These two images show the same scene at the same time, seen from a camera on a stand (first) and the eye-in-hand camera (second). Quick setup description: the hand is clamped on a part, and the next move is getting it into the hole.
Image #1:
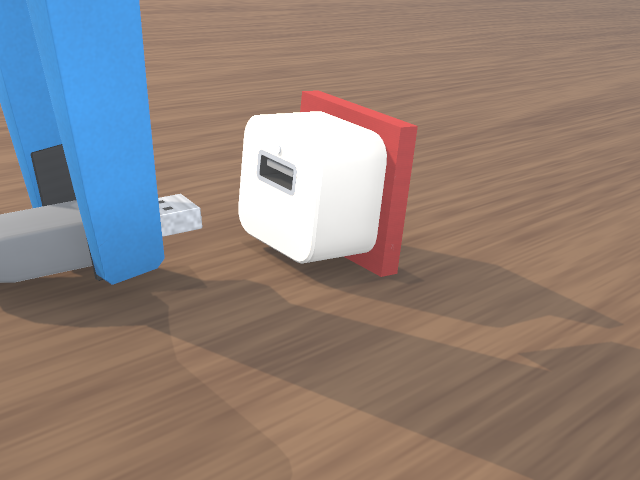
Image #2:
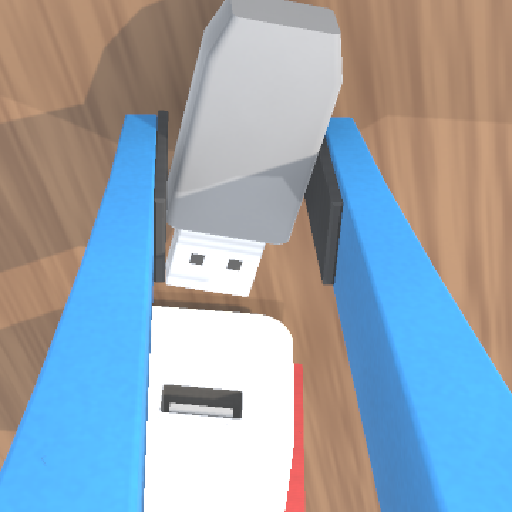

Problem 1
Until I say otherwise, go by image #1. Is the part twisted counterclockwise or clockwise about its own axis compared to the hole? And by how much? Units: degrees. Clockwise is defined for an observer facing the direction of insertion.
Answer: Counterclockwise, 5°
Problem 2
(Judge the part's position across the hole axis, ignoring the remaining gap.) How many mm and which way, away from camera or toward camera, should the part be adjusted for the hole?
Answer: 2.2 mm toward the camera.
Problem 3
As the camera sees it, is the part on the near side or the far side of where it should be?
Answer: the far side
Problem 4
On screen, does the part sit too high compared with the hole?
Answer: No
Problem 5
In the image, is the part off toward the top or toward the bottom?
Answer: Bottom
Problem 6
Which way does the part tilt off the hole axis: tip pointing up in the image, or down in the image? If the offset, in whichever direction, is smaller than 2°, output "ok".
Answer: Up
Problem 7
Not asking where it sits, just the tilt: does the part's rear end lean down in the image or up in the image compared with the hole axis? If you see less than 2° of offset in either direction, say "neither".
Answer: Down
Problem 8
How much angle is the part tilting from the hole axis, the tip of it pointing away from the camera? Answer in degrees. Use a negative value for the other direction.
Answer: -13
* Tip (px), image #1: (192, 210)
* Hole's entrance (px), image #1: (276, 172)
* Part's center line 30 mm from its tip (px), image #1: (44, 240)
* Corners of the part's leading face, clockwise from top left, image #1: (181, 193), (200, 207), (203, 228), (183, 213)
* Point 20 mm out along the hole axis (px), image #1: (195, 180)
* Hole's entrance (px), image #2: (201, 401)
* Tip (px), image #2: (206, 280)
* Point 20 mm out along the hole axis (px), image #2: (203, 319)
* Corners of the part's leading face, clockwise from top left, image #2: (165, 263), (246, 276), (248, 298), (165, 285)
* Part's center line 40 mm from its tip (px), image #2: (276, 39)
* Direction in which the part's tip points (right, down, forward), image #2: [-0.19, 0.85, 0.49]
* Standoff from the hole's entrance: 20.4 mm
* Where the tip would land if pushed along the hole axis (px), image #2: (204, 365)
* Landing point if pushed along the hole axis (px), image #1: (273, 200)
